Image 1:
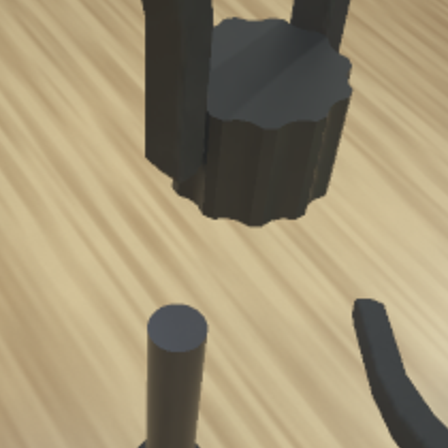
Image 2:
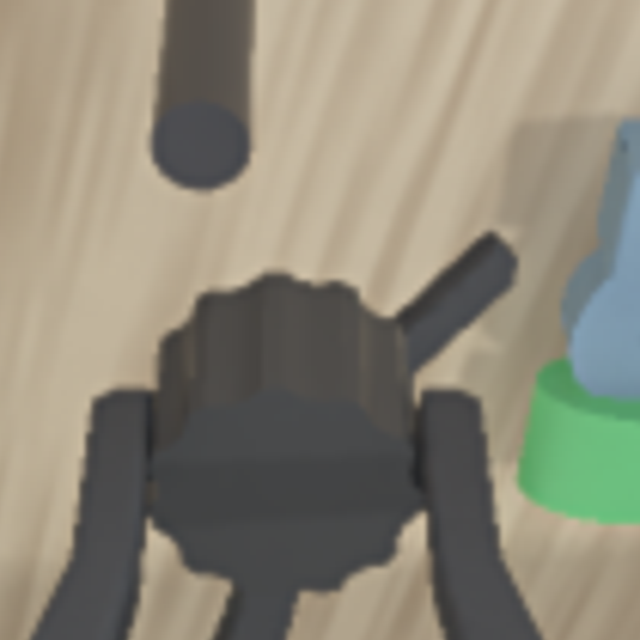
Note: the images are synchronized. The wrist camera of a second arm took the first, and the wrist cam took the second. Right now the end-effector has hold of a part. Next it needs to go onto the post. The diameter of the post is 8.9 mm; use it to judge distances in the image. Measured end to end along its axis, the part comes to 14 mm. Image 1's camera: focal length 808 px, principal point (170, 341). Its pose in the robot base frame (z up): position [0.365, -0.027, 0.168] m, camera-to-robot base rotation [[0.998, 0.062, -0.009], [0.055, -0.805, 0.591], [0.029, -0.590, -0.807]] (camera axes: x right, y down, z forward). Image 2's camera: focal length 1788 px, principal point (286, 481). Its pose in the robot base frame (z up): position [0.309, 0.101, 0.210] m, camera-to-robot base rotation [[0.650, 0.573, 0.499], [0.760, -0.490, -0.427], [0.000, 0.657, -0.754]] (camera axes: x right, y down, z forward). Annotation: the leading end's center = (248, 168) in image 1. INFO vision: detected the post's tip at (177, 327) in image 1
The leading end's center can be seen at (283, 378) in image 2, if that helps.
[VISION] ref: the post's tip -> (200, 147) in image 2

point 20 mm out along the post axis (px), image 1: (183, 231)
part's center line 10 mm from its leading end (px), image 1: (257, 98)
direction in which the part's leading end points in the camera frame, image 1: [-0.03, 0.59, 0.80]
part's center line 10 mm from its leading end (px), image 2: (284, 463)
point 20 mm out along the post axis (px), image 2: (191, 279)
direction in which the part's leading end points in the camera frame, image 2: [0.00, -0.65, 0.76]
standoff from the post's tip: 28.1 mm
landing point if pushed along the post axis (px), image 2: (284, 181)
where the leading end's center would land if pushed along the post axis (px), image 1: (227, 313)

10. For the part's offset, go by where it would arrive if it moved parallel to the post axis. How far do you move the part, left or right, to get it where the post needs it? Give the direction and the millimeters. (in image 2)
7.4 mm left

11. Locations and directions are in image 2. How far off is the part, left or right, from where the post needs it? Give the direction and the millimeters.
7.4 mm right

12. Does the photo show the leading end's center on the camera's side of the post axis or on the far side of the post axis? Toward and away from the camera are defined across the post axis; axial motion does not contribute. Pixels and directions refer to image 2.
far side

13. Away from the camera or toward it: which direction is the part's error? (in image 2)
Away from the camera.
